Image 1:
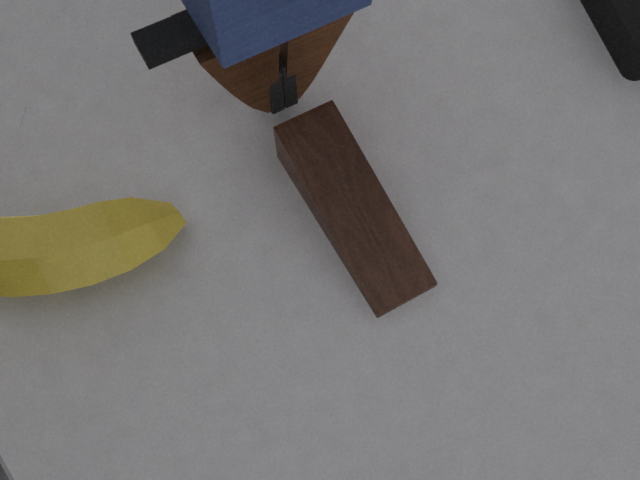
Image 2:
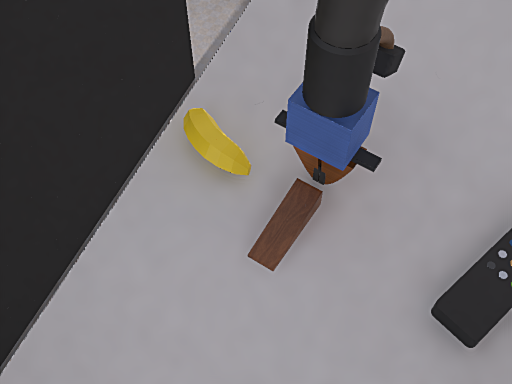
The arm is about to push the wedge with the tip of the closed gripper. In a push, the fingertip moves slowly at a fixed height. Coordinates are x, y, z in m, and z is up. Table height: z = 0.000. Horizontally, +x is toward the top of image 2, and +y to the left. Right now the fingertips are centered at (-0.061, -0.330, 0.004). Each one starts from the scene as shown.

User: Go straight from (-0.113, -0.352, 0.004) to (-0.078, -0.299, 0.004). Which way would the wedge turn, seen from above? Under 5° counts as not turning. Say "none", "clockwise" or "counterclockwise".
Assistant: counterclockwise

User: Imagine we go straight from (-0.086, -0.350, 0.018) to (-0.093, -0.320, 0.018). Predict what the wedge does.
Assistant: It slides, and turns counterclockwise by about 10° (seen from above).

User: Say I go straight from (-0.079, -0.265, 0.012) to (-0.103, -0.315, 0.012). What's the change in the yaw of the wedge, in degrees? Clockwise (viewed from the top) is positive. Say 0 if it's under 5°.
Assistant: 39
